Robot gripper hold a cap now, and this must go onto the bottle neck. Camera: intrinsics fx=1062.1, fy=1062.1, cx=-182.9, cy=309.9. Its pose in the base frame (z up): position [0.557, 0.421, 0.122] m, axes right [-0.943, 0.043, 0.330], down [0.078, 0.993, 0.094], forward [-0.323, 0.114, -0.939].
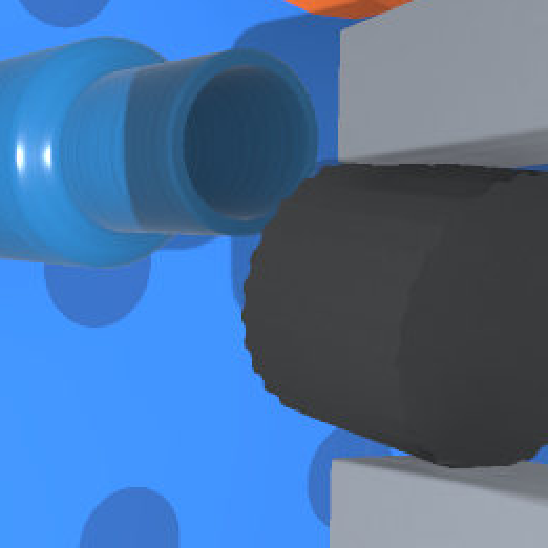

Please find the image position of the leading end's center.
[347, 289]

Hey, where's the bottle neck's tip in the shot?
[247, 143]

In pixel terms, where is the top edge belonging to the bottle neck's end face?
[251, 47]

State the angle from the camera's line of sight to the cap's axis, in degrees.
48°

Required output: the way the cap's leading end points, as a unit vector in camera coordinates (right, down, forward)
[-0.35, -0.20, 0.91]

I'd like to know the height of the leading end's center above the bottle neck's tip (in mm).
9 mm

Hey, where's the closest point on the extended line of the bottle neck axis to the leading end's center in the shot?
[329, 136]

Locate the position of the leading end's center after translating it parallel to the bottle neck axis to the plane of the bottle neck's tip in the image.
[264, 281]

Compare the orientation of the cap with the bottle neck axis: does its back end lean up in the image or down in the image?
Down

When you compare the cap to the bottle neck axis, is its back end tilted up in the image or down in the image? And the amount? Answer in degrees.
Down, 6°

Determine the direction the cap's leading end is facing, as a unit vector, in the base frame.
[0.02, -0.11, -0.99]

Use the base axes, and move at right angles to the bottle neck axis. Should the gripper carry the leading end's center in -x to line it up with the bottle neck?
No

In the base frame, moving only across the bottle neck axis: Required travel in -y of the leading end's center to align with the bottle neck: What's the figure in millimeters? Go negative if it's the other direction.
12

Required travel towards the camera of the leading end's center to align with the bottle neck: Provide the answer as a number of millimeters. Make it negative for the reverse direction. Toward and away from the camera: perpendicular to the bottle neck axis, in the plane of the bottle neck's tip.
3

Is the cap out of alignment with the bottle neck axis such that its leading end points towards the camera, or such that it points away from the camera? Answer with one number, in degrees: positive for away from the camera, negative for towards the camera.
-1

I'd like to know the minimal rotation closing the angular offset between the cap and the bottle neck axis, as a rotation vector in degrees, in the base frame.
[6, 1, 0]

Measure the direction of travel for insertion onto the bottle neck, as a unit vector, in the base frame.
[0.00, 0.00, -1.00]
